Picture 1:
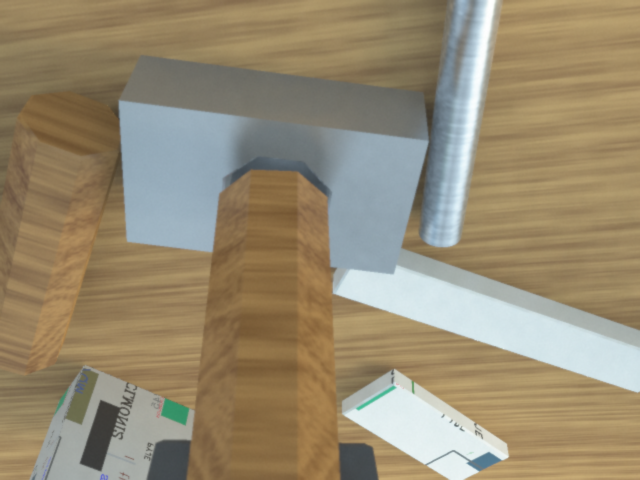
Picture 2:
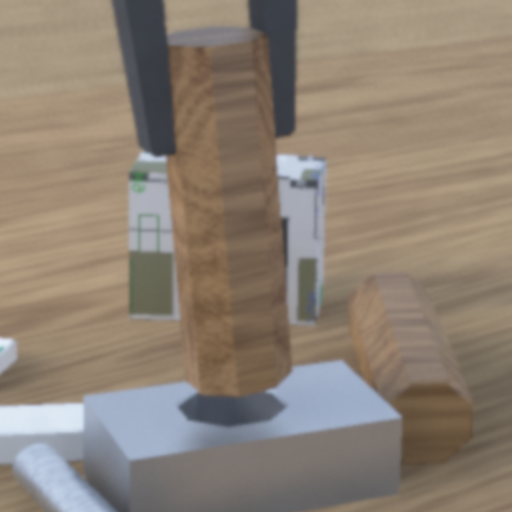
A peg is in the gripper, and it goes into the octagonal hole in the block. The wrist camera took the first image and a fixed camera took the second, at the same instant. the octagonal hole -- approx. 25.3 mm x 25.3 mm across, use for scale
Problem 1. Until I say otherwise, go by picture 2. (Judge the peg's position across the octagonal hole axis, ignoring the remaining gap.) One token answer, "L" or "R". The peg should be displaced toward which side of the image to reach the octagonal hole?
L
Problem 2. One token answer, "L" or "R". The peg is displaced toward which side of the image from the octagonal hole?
R
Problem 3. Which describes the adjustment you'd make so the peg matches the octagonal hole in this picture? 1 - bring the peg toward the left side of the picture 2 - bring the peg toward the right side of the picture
1
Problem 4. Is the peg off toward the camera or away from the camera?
toward the camera
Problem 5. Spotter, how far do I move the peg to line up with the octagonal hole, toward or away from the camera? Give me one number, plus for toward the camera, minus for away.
-5 mm
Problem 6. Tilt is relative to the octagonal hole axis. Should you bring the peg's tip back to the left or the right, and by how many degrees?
The left, 5.0°
